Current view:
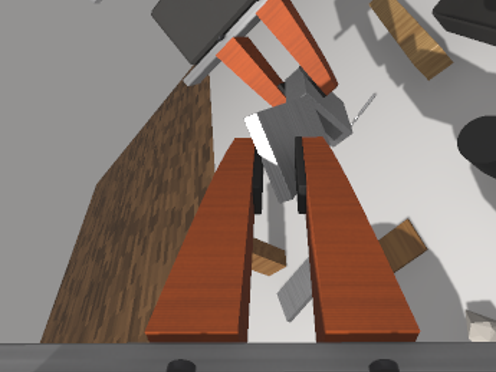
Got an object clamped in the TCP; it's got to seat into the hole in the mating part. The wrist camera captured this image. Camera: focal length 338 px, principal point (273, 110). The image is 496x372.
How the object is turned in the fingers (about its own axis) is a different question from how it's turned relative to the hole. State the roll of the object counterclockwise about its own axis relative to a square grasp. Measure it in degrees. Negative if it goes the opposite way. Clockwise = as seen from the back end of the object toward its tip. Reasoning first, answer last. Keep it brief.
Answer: Across its tip, its midline runs from (305, 96) to (326, 146)
Square in the fingers, that would run from (315, 94) to (316, 148)
So it's rolled about 23° counterclockwise
So: 23
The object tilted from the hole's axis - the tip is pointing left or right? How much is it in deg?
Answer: Right, 12°
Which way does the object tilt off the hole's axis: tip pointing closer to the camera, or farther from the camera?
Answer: Farther
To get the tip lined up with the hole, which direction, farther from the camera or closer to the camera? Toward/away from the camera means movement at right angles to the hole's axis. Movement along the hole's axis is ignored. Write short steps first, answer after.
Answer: Tip at (315, 121), hole at (320, 121)
Gap along the axis ≈ 7.9 mm
Pushed straight in, it lands at (314, 113)
Its miss has a component of 9.5 px closer to the camera
Scale that way ≈ 1.45 px/mm
Offset = 9.5 / 1.45 = 6.6 mm
So: Farther
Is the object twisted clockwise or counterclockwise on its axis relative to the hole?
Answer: Clockwise
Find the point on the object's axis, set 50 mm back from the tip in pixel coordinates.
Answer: (291, 140)
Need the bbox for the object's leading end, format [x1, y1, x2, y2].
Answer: [301, 94, 330, 148]
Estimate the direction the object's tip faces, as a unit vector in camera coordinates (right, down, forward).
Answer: [0.31, -0.12, 0.94]
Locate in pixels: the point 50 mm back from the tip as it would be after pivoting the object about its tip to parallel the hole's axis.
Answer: (328, 191)
